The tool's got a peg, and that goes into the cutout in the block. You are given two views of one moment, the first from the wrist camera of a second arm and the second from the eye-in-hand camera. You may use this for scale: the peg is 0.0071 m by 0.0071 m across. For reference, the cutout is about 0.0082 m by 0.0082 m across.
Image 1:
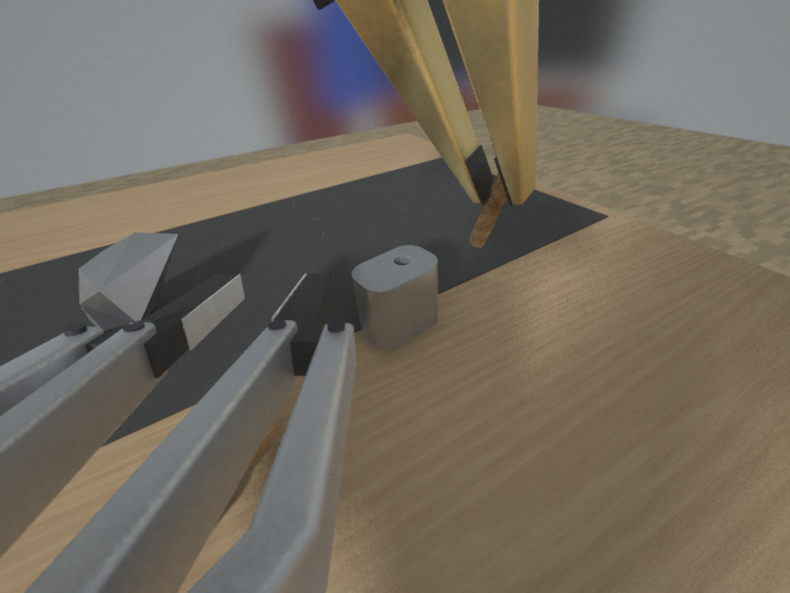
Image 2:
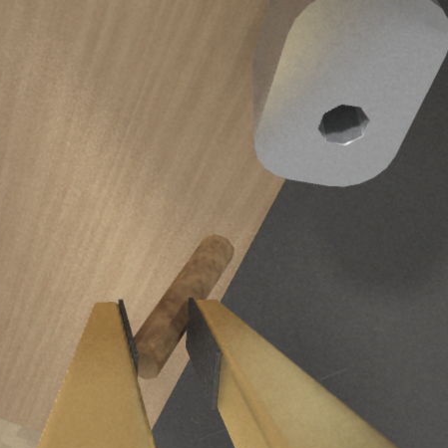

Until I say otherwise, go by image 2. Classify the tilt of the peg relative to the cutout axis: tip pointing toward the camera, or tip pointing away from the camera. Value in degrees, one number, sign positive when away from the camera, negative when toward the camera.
6
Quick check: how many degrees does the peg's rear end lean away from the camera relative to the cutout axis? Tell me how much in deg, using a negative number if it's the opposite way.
-6
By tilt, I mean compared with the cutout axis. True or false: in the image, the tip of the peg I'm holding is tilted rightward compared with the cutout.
True
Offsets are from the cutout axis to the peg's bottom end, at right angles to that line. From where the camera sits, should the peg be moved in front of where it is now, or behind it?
in front
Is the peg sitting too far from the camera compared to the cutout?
Yes
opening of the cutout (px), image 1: (402, 260)
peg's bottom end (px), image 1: (476, 242)
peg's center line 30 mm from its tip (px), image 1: (500, 190)
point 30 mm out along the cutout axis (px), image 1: (397, 199)
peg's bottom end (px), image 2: (218, 248)
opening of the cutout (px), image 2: (343, 125)
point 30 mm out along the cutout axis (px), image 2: (365, 223)
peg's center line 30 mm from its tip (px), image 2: (161, 332)
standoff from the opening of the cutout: 2.8 mm
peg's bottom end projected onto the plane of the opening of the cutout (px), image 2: (218, 240)
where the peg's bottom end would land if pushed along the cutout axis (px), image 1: (476, 247)
